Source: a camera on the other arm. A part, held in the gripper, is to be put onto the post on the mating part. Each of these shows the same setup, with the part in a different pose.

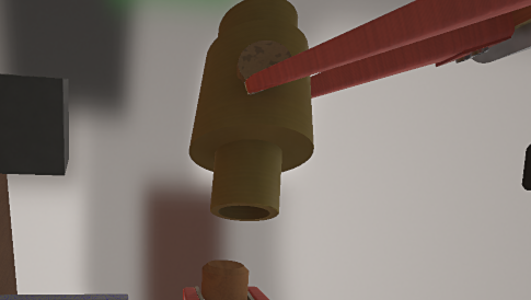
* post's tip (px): x=225, y=264
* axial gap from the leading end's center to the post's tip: 19.8 mm

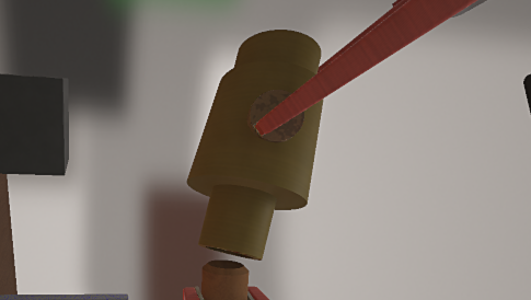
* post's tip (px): x=225, y=264
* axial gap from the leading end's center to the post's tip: 4.3 mm
